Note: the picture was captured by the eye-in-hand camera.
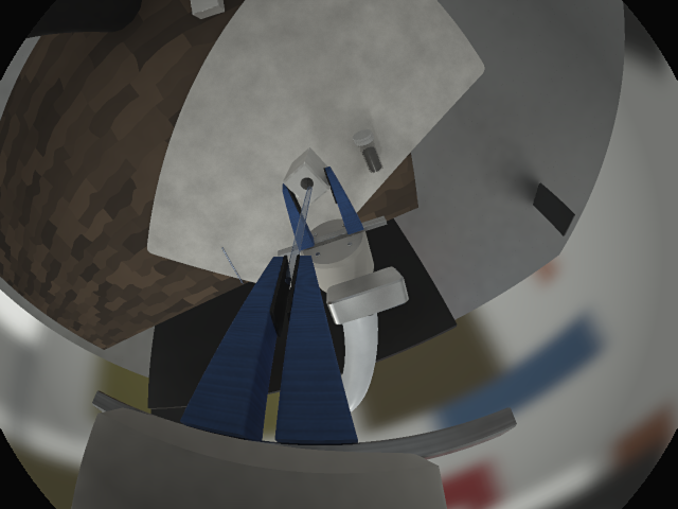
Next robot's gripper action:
Tilt the held straw's tail end 2° away from the camera, pivoting on its tip. Shift the held straw 3.1 mm left. Then slide it straight in.
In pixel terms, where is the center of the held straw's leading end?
(309, 188)
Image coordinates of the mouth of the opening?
(306, 183)
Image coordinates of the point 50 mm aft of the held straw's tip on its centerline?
(303, 214)
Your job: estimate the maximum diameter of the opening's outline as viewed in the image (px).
13 px
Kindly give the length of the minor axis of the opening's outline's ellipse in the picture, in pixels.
12 px
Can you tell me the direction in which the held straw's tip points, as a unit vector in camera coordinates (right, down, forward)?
[-0.04, -0.56, 0.83]
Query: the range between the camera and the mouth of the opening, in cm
19.8 cm
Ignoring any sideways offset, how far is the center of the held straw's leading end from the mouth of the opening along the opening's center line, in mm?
Unclear from this far: about 1 to 21 mm. A closer look would help.
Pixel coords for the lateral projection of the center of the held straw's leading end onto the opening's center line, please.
(306, 186)
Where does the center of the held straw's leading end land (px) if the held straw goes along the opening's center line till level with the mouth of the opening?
(310, 186)
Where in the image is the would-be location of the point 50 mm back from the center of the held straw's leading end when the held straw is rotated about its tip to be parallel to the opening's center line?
(305, 216)
